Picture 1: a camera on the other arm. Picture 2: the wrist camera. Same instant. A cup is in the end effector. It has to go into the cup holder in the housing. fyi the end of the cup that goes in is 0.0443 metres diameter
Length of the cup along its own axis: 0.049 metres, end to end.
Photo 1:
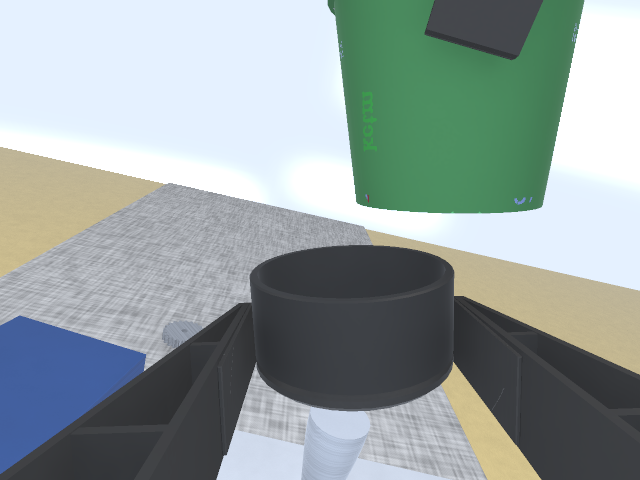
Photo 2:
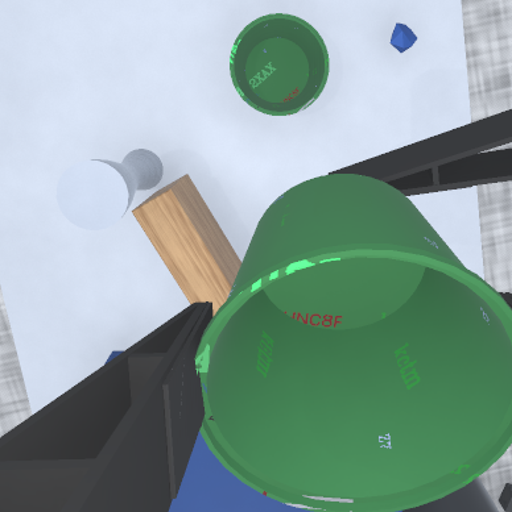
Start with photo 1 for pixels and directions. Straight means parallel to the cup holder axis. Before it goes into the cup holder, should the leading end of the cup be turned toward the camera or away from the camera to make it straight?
away

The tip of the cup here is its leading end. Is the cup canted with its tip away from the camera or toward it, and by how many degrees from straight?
Tip toward the camera, 1.5°

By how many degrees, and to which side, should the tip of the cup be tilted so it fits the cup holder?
1.9° to the right
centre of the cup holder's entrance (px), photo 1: (350, 267)
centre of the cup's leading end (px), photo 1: (444, 202)
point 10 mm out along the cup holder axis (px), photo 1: (348, 229)
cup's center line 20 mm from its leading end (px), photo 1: (447, 120)
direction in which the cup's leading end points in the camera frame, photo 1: [0.01, 0.99, 0.16]
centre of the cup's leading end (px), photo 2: (340, 257)
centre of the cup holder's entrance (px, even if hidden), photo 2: (343, 299)
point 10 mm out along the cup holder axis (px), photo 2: (347, 320)
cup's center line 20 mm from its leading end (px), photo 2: (346, 302)
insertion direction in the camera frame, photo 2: [-0.02, -0.46, 0.89]
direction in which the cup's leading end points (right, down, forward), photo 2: [0.01, -0.43, 0.90]
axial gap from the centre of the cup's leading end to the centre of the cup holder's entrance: 16 mm
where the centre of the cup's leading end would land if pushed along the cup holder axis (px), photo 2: (334, 226)
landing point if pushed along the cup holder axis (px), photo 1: (444, 263)

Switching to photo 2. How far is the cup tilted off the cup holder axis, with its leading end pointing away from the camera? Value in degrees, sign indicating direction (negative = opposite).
2.2

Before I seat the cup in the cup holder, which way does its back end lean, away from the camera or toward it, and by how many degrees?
Toward the camera, by 2.2 degrees.
